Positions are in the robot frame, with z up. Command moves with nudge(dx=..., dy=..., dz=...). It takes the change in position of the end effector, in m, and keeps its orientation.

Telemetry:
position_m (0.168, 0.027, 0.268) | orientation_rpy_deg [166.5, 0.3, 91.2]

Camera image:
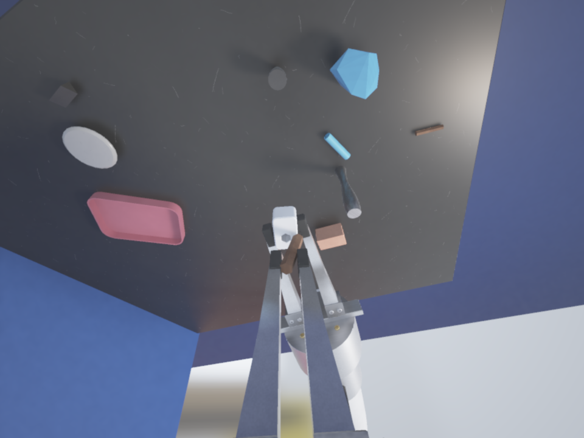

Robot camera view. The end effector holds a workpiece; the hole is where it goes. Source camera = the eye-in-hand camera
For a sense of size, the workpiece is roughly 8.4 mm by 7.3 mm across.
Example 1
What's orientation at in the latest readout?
[166.5, 0.3, 91.2]
